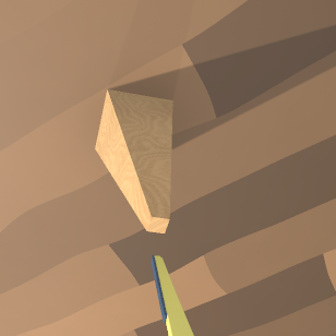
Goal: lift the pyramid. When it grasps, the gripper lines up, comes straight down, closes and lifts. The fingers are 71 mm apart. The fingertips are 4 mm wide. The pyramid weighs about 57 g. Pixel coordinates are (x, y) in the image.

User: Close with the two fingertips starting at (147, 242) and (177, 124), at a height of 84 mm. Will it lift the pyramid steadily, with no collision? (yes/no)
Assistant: yes
